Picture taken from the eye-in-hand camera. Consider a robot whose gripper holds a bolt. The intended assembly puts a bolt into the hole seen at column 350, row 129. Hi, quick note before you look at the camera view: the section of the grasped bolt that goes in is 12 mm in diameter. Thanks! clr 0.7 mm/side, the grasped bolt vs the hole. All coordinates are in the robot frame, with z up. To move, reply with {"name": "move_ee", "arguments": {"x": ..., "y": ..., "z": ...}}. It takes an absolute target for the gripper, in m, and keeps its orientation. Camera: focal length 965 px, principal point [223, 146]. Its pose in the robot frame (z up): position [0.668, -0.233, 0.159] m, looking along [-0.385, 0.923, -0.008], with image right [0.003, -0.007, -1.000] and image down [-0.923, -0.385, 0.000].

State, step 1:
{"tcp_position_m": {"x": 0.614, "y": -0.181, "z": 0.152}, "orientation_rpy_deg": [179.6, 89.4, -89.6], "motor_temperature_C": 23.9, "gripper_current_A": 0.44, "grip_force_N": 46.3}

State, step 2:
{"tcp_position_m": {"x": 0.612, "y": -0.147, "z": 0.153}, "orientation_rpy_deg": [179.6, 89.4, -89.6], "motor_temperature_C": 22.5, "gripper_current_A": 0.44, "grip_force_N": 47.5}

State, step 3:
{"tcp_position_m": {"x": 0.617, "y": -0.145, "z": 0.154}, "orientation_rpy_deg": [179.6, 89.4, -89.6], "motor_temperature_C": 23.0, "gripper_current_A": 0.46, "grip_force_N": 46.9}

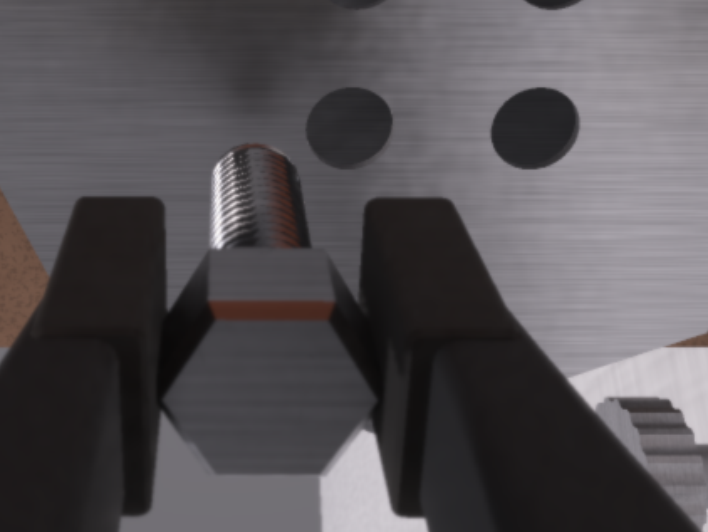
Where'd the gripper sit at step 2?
{"x": 0.612, "y": -0.147, "z": 0.153}
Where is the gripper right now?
{"x": 0.617, "y": -0.145, "z": 0.154}
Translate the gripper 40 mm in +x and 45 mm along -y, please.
{"name": "move_ee", "arguments": {"x": 0.657, "y": -0.190, "z": 0.154}}
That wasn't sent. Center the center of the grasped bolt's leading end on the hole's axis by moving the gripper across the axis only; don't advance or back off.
{"name": "move_ee", "arguments": {"x": 0.617, "y": -0.145, "z": 0.139}}
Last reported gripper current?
0.46 A
